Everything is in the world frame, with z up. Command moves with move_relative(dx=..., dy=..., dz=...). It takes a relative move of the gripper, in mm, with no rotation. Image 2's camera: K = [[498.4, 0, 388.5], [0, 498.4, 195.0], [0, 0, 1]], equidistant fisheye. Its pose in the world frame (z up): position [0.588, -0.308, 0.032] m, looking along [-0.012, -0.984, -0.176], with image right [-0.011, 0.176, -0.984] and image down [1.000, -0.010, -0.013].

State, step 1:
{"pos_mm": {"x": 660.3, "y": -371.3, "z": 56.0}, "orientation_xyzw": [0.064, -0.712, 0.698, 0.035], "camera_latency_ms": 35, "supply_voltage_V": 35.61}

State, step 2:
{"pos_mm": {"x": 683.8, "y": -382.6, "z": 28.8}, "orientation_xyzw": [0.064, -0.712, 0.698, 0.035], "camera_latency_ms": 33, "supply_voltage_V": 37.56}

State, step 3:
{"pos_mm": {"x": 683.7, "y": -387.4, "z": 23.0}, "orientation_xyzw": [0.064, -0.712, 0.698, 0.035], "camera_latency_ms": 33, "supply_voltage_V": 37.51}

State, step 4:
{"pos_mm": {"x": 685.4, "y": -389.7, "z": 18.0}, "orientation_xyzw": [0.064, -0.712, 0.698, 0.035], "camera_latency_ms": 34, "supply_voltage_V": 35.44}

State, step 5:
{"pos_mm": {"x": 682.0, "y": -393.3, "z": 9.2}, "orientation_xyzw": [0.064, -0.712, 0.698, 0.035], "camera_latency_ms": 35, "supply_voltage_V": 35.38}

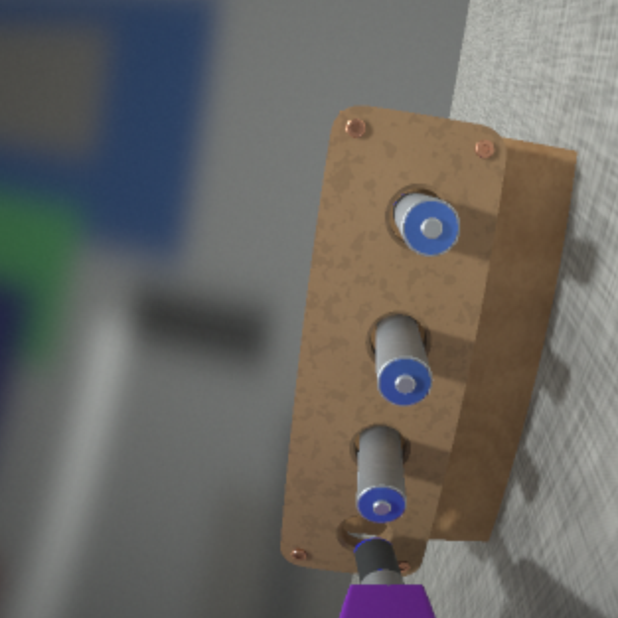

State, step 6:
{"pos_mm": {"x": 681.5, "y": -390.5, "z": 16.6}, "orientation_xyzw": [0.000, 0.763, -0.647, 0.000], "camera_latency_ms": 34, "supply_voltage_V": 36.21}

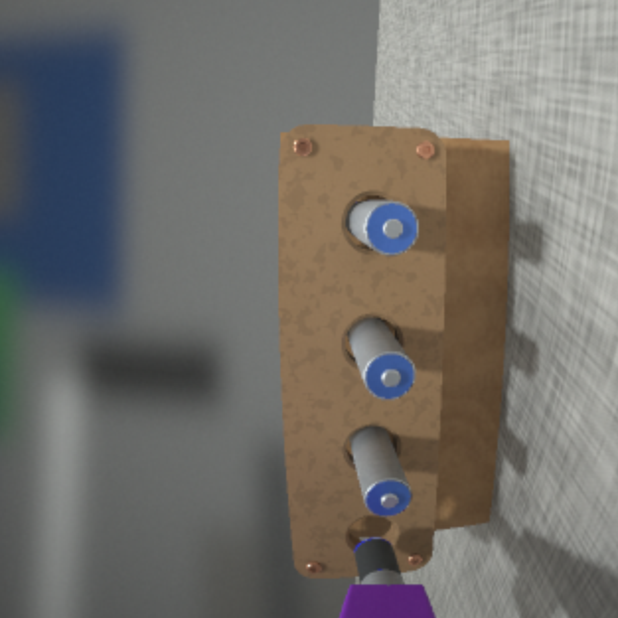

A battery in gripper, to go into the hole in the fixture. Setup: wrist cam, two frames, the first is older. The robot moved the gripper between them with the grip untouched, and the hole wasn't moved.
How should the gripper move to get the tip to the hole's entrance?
move_relative(dx=0.0, dy=-7.2, dz=-0.7)
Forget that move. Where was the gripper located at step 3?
{"x": 683.7, "y": -387.4, "z": 23.0}
